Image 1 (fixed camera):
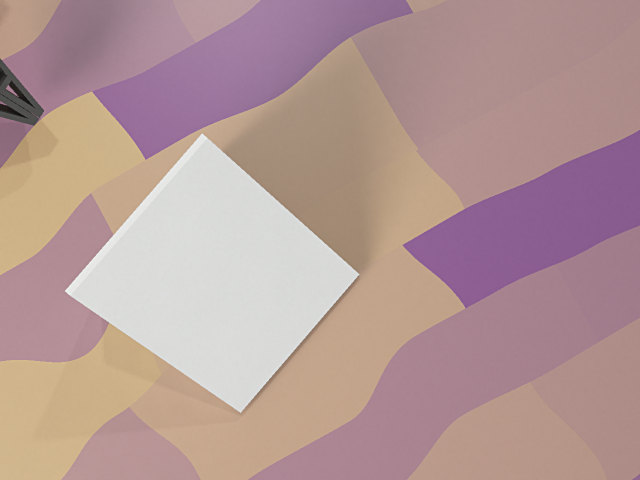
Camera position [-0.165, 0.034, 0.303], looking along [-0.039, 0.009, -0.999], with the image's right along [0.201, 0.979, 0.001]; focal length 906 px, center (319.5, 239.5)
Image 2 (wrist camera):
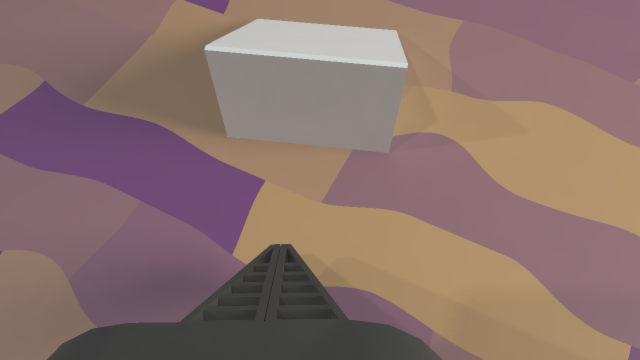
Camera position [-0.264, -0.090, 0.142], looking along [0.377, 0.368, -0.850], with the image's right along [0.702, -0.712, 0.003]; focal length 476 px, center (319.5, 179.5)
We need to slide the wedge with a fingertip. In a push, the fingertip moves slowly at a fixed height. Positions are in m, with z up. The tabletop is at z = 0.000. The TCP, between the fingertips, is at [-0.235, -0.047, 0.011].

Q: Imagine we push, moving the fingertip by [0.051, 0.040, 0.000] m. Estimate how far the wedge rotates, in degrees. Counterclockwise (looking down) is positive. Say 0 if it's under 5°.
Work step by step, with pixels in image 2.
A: The push goes from [281, 268] to [310, 99].
In image 2, it goes mostly up.
The center of mass is at [314, 72]. Projected to the push's height, it's at [314, 79].
The push's line passes through the center of mass.
Pushing up, through the center of mass, slides it with almost no turn.
Answer: 0

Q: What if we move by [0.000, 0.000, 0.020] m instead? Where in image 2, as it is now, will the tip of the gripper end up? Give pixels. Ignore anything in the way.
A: [276, 239]

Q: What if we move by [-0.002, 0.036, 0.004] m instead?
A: [195, 191]
